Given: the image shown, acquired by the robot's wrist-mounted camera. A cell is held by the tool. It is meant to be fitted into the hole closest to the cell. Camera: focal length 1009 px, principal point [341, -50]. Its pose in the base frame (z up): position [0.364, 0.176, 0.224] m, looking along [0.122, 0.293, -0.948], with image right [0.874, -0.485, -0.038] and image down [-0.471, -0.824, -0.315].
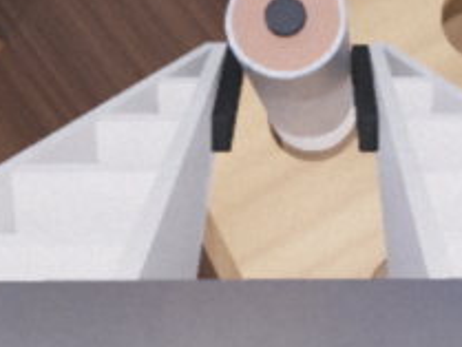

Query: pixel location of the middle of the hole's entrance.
[313, 114]
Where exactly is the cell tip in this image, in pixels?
[313, 107]
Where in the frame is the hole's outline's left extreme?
[267, 114]
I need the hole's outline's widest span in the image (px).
94 px
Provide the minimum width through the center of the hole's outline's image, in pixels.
92 px
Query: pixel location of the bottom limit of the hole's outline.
[313, 161]
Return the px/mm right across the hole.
5.7
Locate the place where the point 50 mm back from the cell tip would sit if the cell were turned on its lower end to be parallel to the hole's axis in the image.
[286, 35]
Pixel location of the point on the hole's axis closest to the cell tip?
[309, 103]
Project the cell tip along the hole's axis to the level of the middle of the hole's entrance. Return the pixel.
[317, 117]
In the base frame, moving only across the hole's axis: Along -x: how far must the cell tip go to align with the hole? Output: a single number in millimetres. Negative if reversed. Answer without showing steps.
0.2
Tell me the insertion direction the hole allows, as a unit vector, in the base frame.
[0.00, 0.00, -1.00]
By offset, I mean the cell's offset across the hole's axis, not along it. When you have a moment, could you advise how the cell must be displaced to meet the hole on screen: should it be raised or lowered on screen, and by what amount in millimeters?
Raised, 0.6 mm
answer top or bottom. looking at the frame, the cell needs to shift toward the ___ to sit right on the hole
top
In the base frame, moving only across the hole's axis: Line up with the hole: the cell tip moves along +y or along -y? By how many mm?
+y, 0.8 mm
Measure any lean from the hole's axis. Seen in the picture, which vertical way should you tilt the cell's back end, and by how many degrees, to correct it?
Down, 2°
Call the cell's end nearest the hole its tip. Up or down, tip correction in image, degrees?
Up 2°
